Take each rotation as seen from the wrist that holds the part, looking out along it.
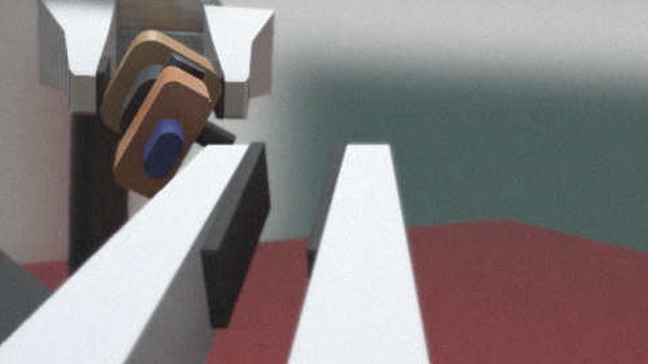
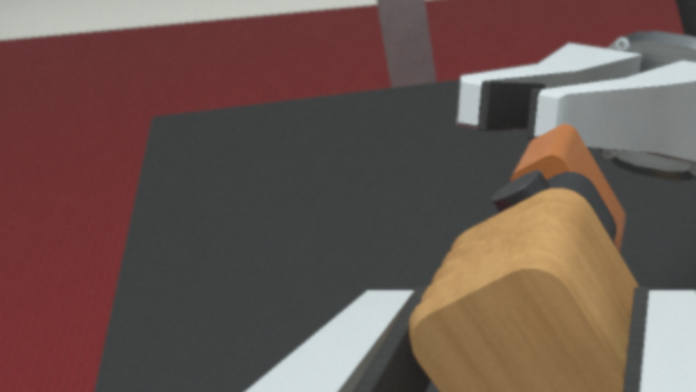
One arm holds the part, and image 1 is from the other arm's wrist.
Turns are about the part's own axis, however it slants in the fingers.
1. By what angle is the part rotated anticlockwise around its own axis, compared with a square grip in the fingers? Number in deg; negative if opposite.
28

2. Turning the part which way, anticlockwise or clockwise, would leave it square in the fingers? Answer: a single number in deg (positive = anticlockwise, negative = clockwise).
-28
